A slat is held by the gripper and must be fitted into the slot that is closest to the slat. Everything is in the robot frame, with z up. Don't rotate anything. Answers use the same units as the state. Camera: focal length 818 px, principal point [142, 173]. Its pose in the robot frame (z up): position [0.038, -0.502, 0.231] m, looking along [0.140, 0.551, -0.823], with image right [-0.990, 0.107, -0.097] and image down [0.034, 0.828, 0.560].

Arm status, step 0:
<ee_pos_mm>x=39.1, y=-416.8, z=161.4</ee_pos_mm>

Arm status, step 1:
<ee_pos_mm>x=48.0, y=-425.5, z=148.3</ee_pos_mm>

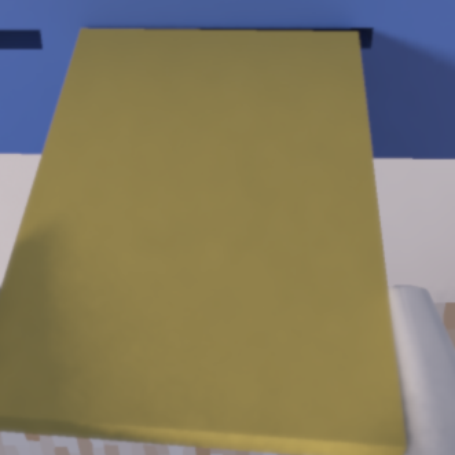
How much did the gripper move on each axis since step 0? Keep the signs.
x=8.9, y=-8.7, z=-13.1
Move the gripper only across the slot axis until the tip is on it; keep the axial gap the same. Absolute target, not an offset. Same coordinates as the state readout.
x=45.2, y=-424.5, z=148.3
